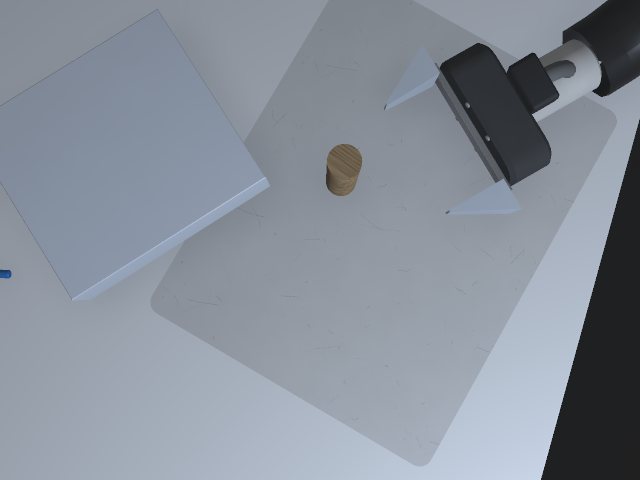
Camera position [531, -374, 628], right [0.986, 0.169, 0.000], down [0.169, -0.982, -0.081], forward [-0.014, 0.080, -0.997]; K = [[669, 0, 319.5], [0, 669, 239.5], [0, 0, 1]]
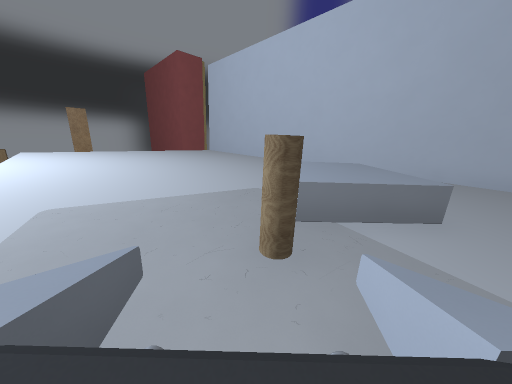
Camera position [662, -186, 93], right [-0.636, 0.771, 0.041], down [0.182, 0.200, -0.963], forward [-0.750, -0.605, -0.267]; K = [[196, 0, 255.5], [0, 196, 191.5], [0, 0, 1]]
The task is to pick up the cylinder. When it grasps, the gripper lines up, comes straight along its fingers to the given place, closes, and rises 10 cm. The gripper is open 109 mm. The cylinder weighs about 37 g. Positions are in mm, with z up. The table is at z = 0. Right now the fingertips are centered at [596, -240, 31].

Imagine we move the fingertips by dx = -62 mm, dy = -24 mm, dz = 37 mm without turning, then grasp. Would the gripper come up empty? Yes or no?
No
